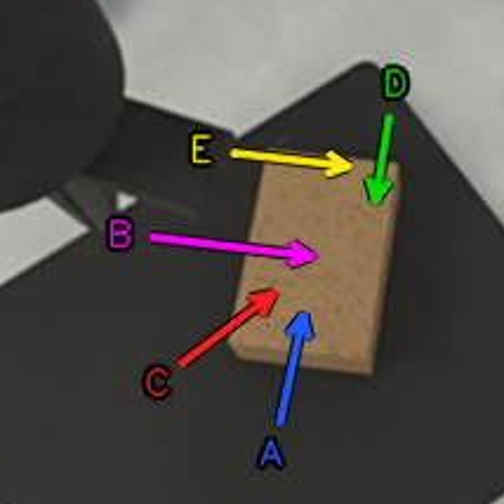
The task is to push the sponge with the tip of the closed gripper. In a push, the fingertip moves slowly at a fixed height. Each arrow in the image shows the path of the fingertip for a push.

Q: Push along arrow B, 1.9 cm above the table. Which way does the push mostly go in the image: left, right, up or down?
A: right

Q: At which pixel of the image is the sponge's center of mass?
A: (319, 260)

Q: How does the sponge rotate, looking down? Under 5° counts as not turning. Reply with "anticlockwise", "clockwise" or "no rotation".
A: no rotation
